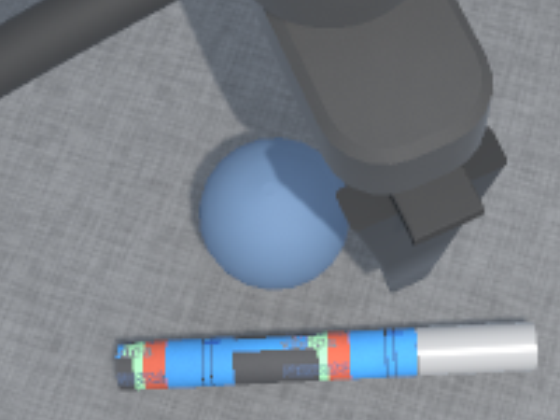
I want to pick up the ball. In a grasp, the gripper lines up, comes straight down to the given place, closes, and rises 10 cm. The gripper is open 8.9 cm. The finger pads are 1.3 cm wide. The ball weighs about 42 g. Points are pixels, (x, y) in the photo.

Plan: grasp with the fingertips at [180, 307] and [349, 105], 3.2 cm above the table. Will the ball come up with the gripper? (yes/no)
yes
